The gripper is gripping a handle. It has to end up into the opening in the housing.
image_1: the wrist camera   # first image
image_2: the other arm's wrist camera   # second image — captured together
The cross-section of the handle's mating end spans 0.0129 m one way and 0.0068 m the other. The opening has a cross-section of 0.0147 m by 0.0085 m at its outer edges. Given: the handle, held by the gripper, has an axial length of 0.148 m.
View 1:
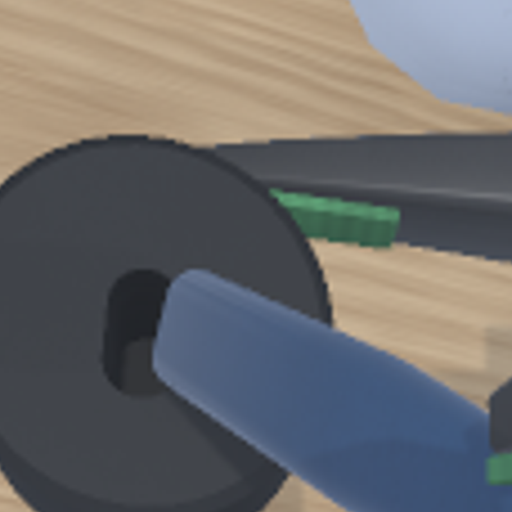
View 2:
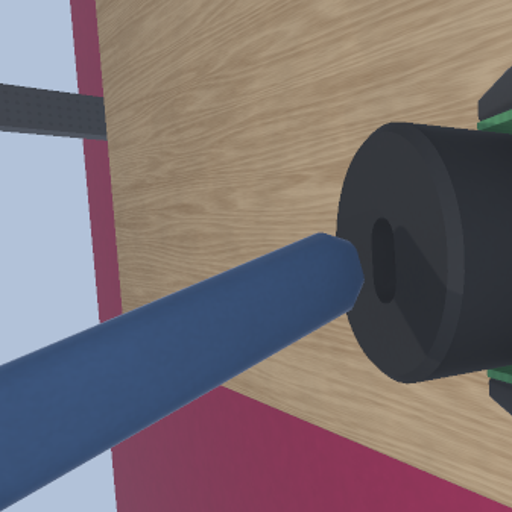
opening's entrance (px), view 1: (142,333)
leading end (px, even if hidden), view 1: (180,324)
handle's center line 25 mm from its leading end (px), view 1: (246,362)
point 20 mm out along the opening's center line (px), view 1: (140,288)
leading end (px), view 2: (351,263)
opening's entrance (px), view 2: (383,260)
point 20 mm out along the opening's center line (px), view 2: (261,266)
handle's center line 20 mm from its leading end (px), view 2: (241,318)
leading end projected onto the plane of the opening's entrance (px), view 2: (394,261)
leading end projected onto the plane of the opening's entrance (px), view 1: (179,340)
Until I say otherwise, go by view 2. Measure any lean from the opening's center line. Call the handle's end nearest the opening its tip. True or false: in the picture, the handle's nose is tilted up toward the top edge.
True
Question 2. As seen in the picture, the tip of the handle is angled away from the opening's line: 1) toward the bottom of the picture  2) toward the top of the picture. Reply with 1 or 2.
2
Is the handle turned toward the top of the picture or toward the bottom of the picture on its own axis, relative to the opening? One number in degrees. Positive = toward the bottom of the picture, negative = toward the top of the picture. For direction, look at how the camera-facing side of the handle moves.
6
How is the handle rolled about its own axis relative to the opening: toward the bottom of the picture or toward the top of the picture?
down
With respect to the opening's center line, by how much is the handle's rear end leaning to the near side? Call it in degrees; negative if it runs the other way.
17
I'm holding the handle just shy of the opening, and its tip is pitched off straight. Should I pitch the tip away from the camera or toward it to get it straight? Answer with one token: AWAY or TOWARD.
TOWARD
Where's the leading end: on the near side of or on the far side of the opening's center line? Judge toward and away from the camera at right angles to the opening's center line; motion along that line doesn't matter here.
near side
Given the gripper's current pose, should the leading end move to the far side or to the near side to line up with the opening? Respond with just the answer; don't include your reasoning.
far side
